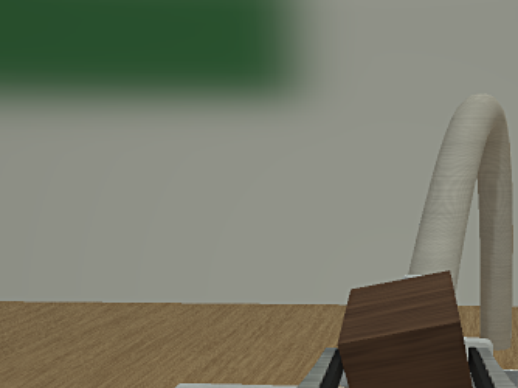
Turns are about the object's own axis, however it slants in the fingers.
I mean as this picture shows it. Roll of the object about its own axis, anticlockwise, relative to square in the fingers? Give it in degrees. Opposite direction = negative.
11
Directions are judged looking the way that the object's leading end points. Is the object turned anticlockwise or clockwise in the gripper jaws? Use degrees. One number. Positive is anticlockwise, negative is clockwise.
11
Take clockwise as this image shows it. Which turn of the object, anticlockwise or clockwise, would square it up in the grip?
clockwise
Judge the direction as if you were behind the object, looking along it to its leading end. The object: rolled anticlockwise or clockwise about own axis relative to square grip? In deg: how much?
anticlockwise, 11°
